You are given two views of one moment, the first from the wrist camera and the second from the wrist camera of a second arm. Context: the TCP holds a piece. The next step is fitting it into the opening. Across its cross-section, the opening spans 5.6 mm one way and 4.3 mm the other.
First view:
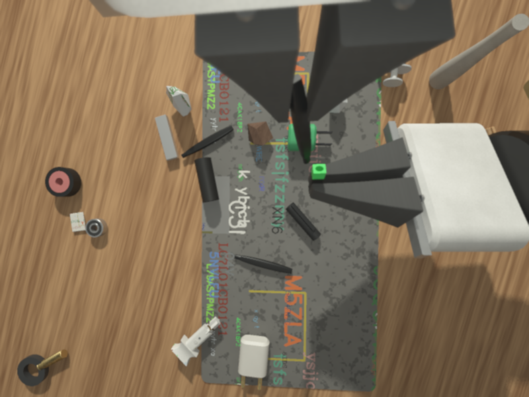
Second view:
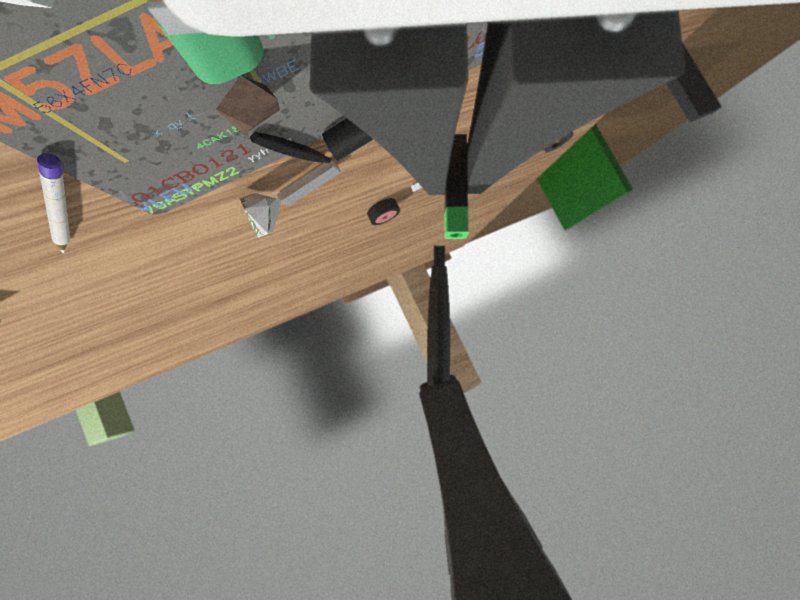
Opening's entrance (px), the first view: [319, 168]
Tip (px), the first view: [306, 161]
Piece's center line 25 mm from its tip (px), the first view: [303, 138]
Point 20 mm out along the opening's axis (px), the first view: [324, 151]
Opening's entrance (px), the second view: [456, 235]
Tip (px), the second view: [439, 245]
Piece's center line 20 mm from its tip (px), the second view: [439, 303]
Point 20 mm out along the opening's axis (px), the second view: [457, 297]
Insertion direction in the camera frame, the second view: [0.00, -1.00, 0.08]
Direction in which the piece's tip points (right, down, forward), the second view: [0.00, -1.00, -0.09]
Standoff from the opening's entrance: 1.4 mm
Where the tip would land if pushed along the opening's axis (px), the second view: [439, 241]
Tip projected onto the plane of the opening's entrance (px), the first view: [306, 162]

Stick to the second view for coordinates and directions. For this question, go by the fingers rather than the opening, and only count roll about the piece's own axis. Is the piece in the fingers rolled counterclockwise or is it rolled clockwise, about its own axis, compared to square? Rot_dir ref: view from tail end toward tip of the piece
Counterclockwise

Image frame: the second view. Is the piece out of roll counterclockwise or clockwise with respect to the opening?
Counterclockwise

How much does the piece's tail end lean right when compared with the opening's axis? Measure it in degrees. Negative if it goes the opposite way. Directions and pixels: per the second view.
-1

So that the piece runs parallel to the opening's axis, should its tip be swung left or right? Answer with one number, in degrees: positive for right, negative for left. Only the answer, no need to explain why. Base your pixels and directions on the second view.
-1

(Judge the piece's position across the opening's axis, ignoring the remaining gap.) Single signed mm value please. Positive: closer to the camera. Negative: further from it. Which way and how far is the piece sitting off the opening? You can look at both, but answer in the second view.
-7.7

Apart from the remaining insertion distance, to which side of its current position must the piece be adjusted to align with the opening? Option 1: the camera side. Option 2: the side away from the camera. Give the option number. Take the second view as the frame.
1

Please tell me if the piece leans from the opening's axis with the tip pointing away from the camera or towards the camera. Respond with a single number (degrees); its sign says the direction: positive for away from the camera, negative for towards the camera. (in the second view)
-10

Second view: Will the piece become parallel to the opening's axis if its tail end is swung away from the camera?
No

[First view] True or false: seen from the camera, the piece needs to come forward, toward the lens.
True
